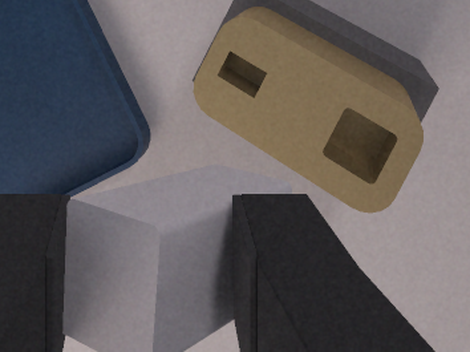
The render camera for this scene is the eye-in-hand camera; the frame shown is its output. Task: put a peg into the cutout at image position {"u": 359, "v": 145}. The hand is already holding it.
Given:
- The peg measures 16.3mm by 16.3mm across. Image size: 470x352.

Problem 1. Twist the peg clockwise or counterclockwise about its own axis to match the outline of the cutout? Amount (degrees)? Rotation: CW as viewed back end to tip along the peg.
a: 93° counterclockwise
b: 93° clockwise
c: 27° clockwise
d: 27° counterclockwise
c
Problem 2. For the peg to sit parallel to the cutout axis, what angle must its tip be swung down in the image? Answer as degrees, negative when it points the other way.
-8
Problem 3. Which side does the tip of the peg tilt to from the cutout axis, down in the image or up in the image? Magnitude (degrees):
down, 8°
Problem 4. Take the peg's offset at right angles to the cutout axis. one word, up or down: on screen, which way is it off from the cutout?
up
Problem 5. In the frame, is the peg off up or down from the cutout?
up
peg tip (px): (247, 222)
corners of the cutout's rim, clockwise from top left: (346, 105), (399, 137), (373, 186), (321, 153)
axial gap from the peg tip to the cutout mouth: 90.8 mm
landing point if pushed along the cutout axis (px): (289, 100)
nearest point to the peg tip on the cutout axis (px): (373, 314)
